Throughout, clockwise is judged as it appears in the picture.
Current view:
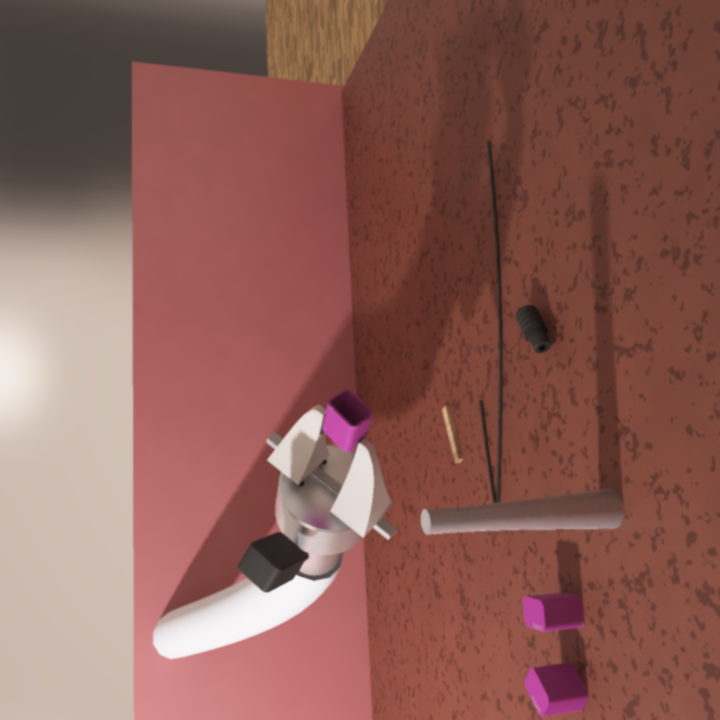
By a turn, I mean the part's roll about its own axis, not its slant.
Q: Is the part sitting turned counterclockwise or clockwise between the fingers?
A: Clockwise
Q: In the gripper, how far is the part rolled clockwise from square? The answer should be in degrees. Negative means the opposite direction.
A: 8
